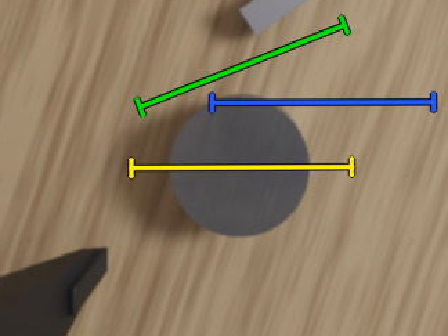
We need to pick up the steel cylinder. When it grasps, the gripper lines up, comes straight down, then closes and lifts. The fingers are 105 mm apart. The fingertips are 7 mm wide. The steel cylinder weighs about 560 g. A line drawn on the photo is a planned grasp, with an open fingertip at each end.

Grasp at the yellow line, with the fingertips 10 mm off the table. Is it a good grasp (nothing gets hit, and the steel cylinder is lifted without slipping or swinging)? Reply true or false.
true
